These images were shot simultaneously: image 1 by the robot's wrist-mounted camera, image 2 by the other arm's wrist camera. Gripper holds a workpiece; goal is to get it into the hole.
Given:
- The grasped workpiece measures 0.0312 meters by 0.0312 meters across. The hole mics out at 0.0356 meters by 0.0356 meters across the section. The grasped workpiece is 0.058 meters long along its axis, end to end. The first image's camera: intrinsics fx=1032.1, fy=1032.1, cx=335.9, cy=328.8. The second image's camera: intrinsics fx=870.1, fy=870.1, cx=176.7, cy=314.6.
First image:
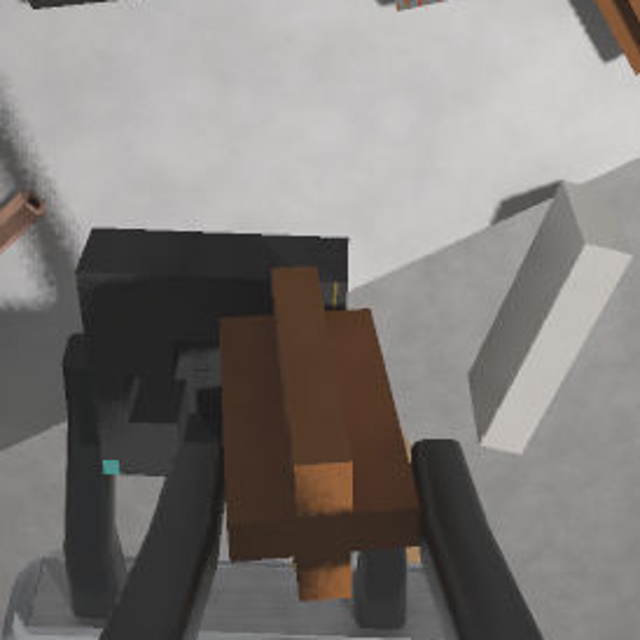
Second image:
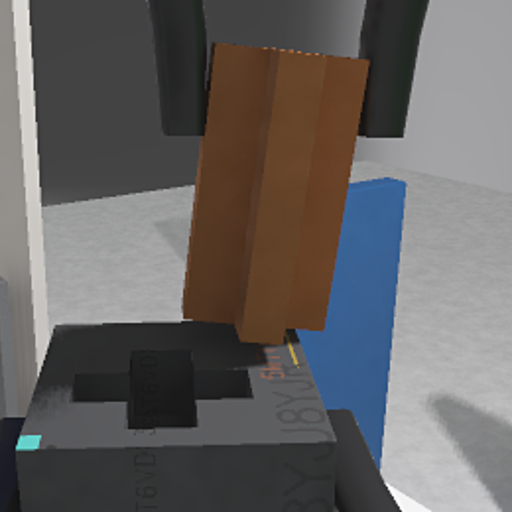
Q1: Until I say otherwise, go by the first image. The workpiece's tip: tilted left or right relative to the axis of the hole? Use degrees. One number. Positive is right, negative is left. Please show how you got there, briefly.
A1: Tip at (295, 331)
50 mm back along its center line: (319, 500)
If it were straight, that would be at (281, 511)
The difference has a component of 35.9 px right
At about 5.91 px/mm, that's 35.9 / 5.91 = 6.1 mm
Its tail end leans asin(6.1 / 50) = 7° that way, so its tip points left
Answer: -7
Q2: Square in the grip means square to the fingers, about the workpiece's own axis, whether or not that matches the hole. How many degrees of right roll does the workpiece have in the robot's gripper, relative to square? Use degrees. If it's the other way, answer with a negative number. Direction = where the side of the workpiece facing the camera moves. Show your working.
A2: Across its tip, its midline runs from (220, 336) to (370, 326)
Square in the fingers, that would run from (220, 335) to (370, 326)
So it's rolled about 0°
Answer: 0
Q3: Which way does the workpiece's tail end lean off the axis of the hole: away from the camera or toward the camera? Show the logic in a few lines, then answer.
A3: If it were straight, the workpiece would be seen about 38° from end-on
It's seen about 35° from end-on
Its tail end leans 38 - 35 = 3° toward the camera, so its tip points away from the camera
Answer: toward
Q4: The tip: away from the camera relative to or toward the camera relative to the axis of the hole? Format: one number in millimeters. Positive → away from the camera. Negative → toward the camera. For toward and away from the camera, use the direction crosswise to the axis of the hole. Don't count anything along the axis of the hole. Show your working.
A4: The first image: tip at (295, 331), hole at (205, 403)
The second image: tip at (251, 319), hole at (161, 385)
Let g be the gap along the axis, d the offset away from the first image's camera, and s the offset to the right in the first image
s ≈ 17.3 mm
In the first image it looks -17.9 mm out along the axis: 0.67 g + 0.74 d - 0.04 s = -17.9
In the second image it looks 14.2 mm out along the axis: 0.9 g - 0.43 d - 0.06 s = 14.2
Solving: g = 4.1 mm, d = -26.9 mm
Answer: -26.9
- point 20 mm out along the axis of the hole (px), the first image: (194, 467)
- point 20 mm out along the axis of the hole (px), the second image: (158, 291)
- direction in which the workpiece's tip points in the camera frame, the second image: [-0.11, 0.94, 0.31]
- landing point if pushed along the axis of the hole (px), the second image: (251, 335)
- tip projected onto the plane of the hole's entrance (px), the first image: (296, 319)
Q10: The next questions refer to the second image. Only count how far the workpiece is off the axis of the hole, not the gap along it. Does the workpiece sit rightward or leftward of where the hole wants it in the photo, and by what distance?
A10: Rightward, 19.2 mm
